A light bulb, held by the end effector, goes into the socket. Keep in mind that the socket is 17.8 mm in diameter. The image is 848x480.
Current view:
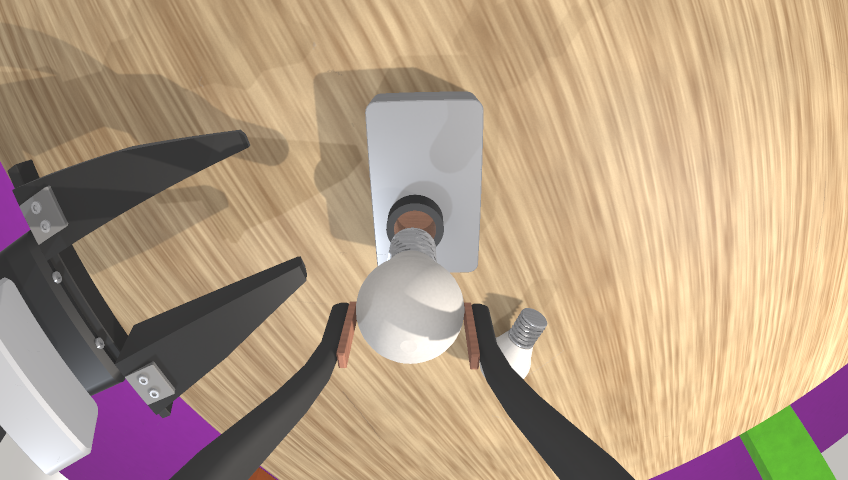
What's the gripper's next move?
Shift the light bulb 0.6 mm right and 5.8 mm away from the camera. Then push it straight in.
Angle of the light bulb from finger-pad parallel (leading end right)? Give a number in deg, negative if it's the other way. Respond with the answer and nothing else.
0.0
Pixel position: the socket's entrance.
[415, 229]
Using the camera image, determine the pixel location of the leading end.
[412, 247]
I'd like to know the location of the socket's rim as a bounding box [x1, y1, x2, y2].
[394, 210, 436, 248]
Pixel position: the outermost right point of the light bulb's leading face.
[433, 248]
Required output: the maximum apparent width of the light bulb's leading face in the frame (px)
42 px
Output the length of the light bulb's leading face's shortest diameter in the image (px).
37 px
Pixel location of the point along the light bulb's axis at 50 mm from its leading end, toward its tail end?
[408, 342]
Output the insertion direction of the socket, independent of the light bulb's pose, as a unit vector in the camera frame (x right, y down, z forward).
[0.00, -0.48, 0.88]
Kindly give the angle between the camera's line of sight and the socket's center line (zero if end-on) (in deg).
27.2 degrees
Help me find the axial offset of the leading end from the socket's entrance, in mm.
25.1 mm
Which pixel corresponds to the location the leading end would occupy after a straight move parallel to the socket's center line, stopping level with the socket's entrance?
[414, 217]
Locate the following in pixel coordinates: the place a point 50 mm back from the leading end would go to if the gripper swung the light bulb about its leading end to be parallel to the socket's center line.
[408, 342]
